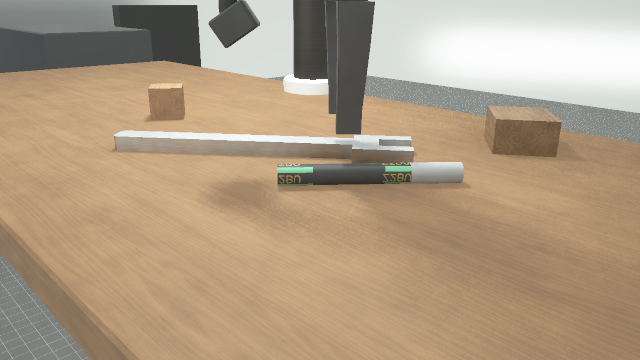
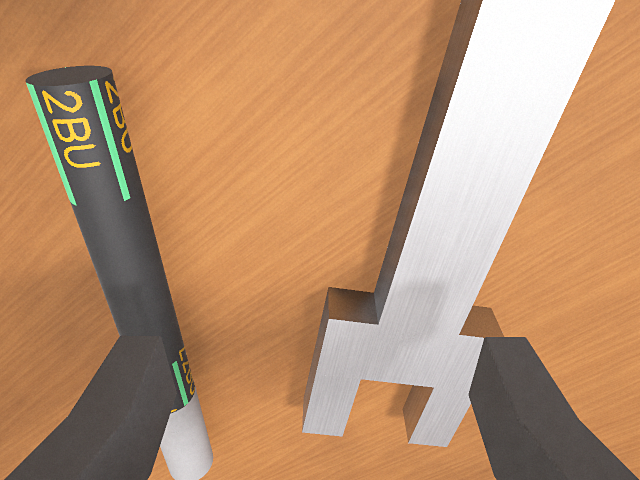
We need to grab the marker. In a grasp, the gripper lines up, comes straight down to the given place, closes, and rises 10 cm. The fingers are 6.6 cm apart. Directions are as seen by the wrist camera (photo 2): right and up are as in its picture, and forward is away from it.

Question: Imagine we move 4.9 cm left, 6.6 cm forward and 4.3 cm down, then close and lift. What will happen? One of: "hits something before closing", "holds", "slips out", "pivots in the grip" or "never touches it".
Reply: holds

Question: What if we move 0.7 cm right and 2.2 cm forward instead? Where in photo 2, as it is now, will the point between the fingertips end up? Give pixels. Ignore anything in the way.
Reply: (348, 344)

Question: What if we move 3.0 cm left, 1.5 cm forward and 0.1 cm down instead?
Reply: (201, 353)

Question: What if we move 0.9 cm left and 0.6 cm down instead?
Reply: (279, 393)
